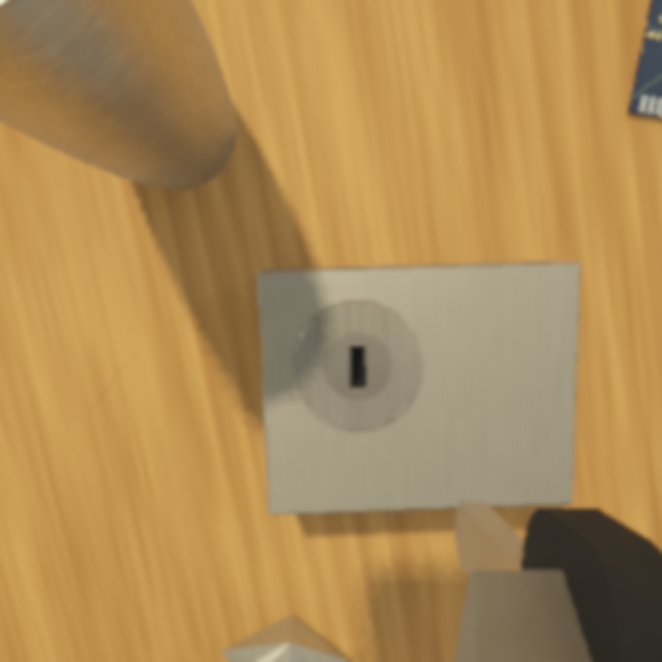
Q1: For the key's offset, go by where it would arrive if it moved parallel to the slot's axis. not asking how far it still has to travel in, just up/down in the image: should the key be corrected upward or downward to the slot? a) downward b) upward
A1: b

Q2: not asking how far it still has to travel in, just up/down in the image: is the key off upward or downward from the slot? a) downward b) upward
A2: a

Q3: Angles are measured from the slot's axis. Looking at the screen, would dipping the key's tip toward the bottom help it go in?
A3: No

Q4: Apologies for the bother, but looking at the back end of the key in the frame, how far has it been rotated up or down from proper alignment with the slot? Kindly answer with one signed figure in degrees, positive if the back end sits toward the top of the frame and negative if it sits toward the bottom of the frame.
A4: +5°

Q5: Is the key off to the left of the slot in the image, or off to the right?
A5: It's off to the right.

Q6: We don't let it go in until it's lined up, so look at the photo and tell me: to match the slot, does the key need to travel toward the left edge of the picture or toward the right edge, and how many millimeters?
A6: Toward the left edge, 8.3 mm

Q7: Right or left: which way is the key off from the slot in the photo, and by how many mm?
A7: Right, 8.3 mm
